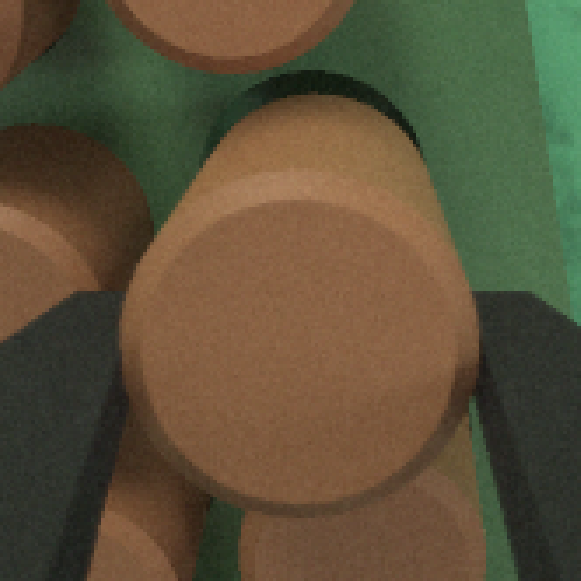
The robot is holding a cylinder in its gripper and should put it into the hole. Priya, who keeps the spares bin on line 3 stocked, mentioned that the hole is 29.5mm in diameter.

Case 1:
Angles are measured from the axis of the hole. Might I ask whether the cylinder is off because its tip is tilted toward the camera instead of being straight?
No
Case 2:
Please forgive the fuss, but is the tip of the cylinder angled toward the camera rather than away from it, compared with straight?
No
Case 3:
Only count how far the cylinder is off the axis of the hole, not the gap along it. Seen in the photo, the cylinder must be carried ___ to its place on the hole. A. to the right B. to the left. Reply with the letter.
B
